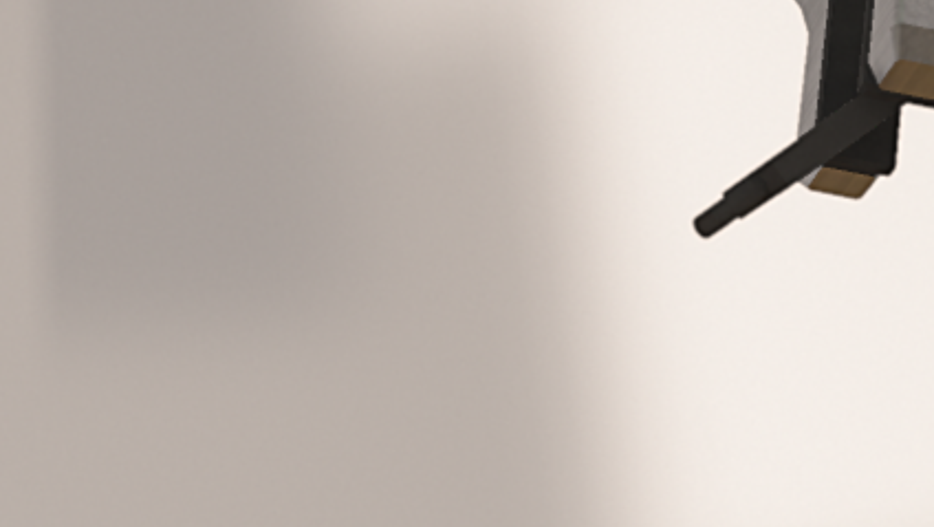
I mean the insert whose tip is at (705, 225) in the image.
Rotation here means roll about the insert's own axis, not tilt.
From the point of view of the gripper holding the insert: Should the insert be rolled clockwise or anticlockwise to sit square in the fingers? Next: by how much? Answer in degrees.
14° clockwise
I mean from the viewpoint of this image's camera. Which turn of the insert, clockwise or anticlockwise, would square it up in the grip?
Anticlockwise
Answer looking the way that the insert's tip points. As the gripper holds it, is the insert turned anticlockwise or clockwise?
Anticlockwise
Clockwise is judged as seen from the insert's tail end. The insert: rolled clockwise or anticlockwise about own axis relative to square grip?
Anticlockwise
